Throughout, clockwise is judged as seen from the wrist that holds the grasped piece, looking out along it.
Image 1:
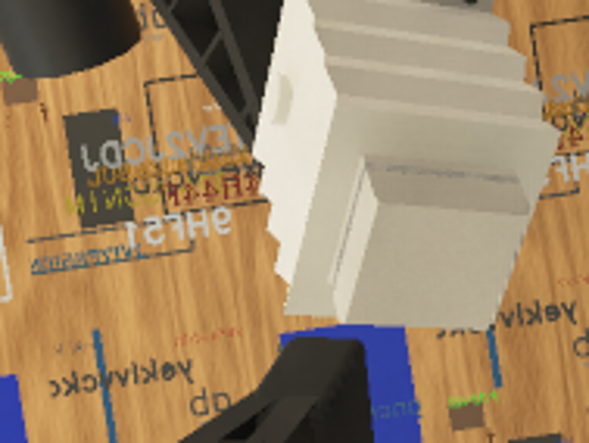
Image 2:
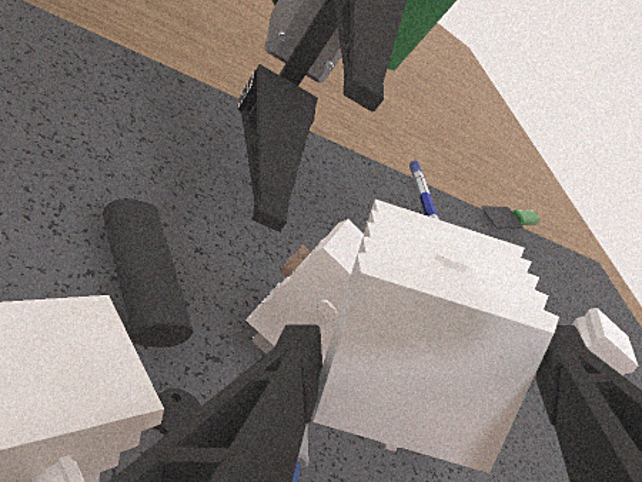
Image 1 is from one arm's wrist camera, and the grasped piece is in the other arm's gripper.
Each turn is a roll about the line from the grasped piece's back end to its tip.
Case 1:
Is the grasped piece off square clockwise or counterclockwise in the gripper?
Clockwise
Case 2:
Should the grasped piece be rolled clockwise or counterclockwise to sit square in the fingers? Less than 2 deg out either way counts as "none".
Counterclockwise
